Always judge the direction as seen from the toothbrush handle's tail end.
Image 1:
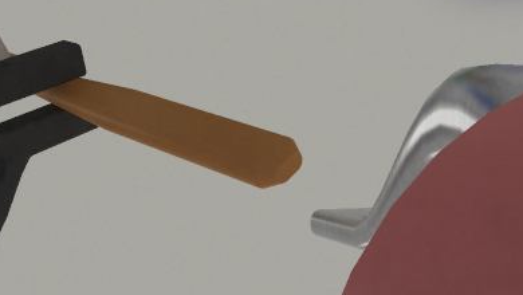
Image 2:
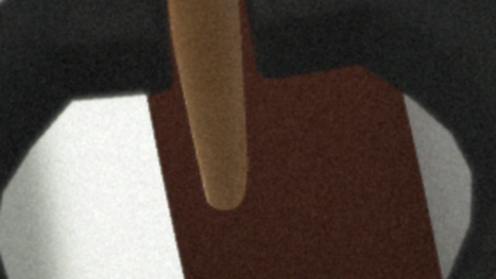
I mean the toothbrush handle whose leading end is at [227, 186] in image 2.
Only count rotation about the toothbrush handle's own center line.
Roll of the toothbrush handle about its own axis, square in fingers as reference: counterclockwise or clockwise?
Clockwise
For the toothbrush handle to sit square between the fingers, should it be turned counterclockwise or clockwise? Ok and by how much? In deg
15 deg counterclockwise
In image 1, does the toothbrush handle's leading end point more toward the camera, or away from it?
Toward
